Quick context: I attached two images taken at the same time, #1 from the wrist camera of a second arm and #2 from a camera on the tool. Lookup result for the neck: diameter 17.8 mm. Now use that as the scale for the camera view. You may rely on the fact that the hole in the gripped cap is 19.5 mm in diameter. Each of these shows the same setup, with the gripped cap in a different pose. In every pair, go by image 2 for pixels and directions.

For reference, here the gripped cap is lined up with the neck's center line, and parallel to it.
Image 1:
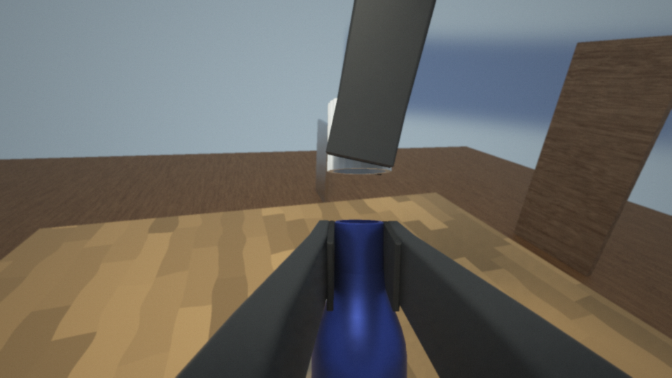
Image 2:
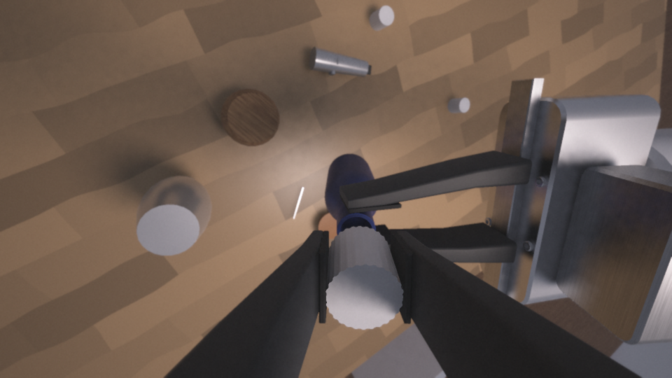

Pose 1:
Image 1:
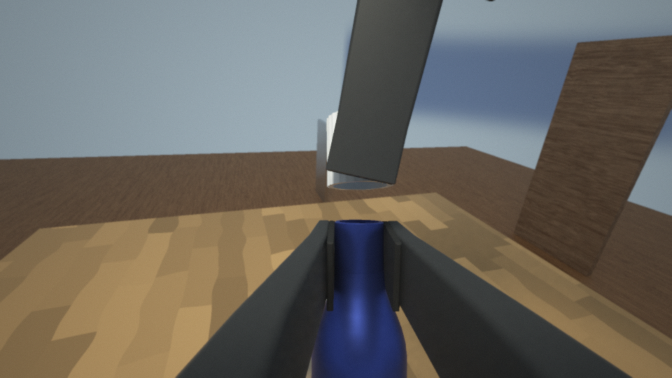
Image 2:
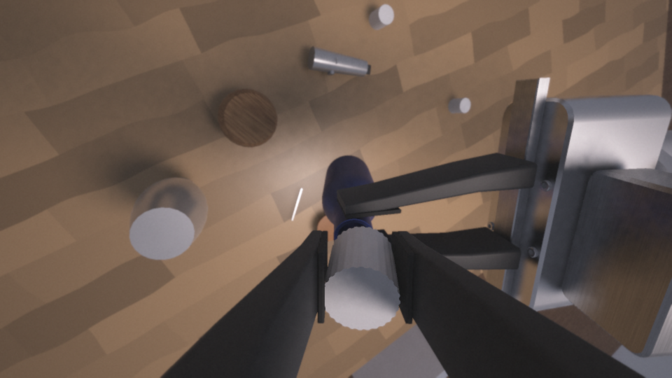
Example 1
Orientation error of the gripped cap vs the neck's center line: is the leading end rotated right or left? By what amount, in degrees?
right, 5°
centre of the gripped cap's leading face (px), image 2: x=362, y=253
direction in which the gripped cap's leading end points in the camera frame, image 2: [0.10, -0.32, 0.94]
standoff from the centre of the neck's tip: 12.8 mm
